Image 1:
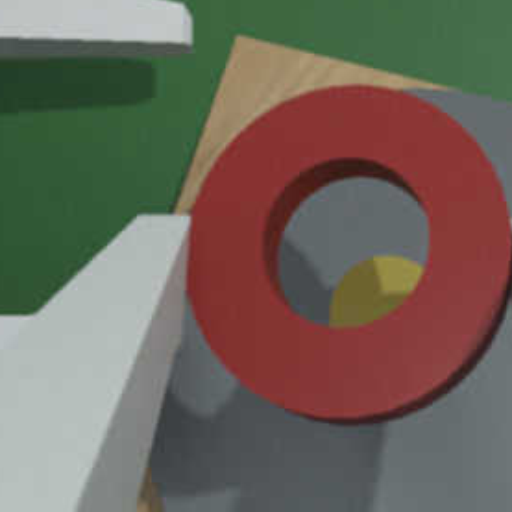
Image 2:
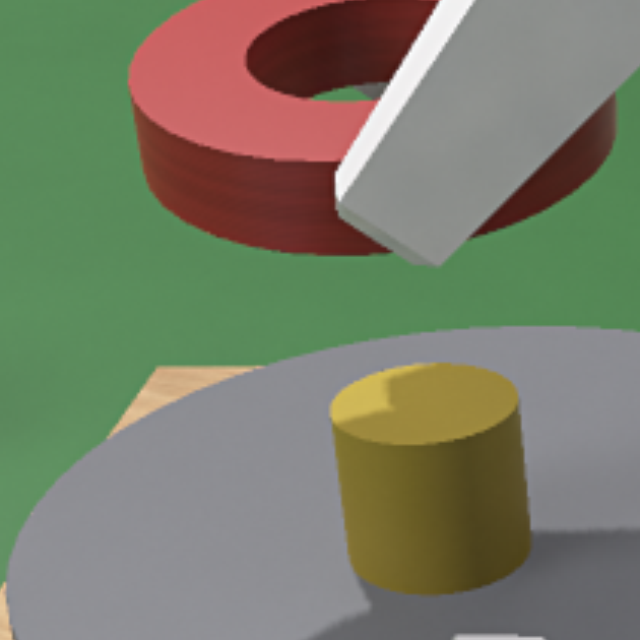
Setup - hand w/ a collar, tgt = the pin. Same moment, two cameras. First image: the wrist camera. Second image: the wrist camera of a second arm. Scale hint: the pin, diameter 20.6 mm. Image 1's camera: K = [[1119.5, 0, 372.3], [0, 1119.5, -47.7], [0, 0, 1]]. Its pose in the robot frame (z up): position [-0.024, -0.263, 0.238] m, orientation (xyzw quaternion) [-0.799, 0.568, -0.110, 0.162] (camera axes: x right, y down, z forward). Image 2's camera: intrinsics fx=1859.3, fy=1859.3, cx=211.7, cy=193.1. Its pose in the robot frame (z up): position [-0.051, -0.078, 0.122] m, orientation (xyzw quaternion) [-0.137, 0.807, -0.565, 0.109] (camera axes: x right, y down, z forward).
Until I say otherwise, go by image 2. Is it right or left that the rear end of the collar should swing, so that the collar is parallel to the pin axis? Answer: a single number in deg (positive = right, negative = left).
-1
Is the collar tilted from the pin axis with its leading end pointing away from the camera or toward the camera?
Away
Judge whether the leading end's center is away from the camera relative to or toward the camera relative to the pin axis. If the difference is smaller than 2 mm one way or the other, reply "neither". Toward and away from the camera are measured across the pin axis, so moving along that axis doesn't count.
Toward
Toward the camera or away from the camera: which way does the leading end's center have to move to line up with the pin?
Away
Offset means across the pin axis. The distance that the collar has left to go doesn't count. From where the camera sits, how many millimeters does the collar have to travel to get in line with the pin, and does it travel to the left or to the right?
1.8 mm, to the right
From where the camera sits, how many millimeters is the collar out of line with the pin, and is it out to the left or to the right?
1.8 mm, to the left
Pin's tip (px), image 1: [387, 314]
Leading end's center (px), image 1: [356, 256]
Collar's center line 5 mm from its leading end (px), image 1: [350, 248]
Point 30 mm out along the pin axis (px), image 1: [394, 274]
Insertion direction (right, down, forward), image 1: [-0.02, 0.49, 0.87]
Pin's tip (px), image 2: [423, 402]
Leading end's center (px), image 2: [376, 135]
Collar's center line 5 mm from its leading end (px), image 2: [372, 91]
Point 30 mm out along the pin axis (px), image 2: [395, 141]
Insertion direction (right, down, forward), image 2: [0.13, 0.94, 0.31]
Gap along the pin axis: 32.6 mm
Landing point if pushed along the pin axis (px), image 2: [409, 427]
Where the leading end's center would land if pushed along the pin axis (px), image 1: [355, 302]
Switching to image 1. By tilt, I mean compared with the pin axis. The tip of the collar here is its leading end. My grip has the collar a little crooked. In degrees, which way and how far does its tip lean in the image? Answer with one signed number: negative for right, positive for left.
-10°
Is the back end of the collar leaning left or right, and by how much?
Left, 10°
